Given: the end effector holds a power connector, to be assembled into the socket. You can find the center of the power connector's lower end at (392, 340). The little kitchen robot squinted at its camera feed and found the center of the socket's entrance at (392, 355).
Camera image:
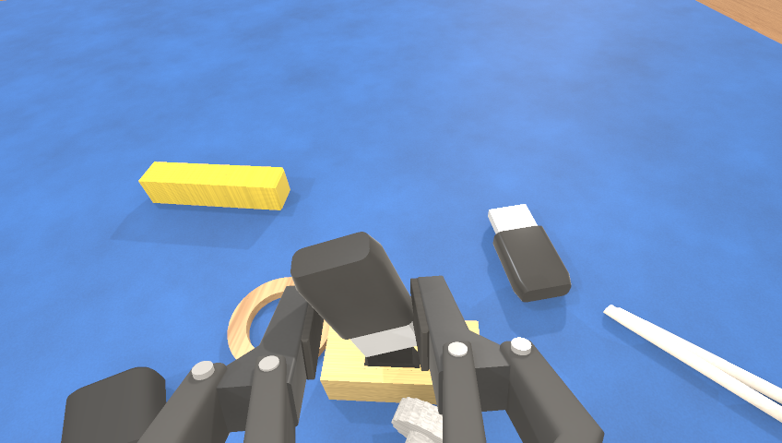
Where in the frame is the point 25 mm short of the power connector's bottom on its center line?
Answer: (367, 305)
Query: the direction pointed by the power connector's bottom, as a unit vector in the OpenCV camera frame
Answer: [0.32, 0.63, 0.70]
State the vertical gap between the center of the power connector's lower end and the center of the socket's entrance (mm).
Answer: 13.3
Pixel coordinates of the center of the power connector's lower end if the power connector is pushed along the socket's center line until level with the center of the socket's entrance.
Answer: (394, 356)
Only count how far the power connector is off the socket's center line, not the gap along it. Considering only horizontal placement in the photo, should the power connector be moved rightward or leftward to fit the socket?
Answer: It should be moved leftward.
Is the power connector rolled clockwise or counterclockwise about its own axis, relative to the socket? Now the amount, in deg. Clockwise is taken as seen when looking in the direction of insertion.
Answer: 8° counterclockwise
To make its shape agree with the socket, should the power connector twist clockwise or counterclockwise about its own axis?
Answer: clockwise
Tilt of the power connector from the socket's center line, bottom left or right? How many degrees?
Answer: 15° right
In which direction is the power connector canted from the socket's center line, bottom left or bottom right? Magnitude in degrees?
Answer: 15° right
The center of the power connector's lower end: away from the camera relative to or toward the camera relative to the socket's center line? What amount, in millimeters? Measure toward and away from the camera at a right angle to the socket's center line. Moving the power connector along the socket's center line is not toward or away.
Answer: 0.4 mm toward
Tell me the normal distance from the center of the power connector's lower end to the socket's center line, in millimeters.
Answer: 0.8
